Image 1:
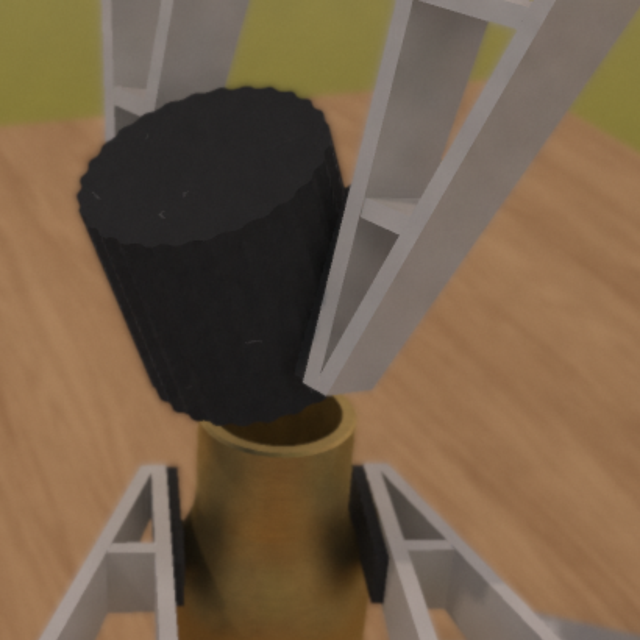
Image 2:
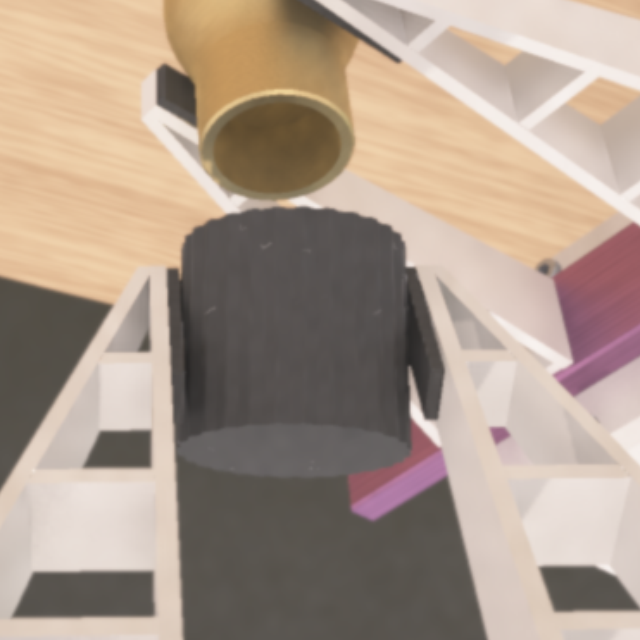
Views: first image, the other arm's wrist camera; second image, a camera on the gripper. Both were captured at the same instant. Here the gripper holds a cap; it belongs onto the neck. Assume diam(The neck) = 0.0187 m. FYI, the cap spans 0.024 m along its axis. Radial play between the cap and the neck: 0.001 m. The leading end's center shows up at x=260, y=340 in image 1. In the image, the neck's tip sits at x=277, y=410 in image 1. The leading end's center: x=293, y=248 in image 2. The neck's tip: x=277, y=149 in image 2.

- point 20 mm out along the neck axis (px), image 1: x=287, y=255
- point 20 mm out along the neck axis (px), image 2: x=289, y=276
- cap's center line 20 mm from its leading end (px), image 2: x=293, y=414
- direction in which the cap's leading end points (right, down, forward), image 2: [0.02, -0.93, 0.36]
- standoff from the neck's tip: 11.6 mm
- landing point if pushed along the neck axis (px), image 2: x=285, y=177
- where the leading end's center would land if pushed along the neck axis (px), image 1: x=255, y=428

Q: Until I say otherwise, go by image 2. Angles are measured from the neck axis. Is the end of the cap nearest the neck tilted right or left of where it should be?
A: right

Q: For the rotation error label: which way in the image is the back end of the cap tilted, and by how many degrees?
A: Left, 5°

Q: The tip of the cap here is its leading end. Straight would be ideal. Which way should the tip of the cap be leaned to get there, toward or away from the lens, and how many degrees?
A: Away from the lens, 20°

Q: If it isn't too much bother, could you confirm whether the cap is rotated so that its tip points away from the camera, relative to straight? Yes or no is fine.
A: No

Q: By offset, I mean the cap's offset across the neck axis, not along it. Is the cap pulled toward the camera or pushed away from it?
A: pushed

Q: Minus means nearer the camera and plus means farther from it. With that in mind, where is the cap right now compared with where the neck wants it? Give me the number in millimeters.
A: +4.9 mm
